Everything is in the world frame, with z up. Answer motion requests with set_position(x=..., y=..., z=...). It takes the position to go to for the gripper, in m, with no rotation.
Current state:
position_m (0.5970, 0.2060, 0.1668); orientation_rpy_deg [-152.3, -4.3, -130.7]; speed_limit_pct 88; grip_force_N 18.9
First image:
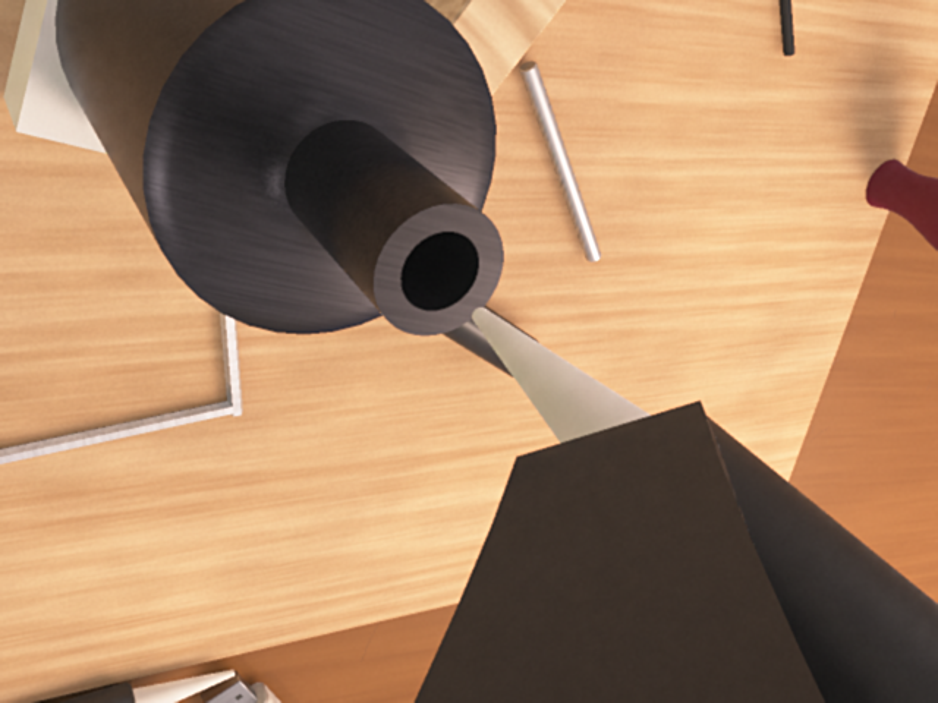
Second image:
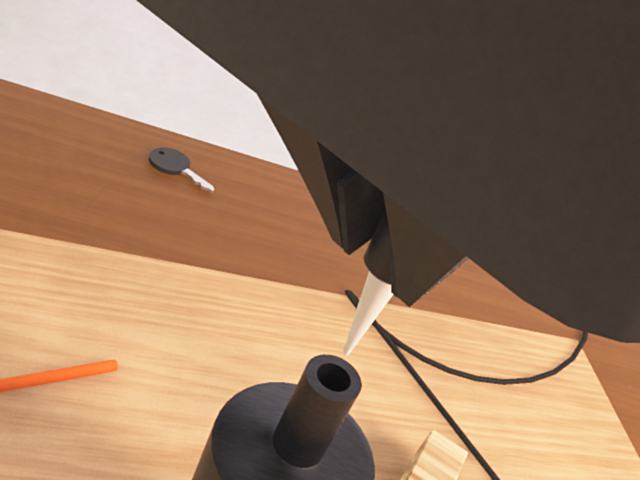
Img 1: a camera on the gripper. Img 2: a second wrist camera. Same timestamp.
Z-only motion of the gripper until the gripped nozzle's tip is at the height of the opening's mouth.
set_position(x=0.5970, y=0.2060, z=0.1574)
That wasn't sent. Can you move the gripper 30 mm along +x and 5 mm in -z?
set_position(x=0.6270, y=0.2060, z=0.1618)
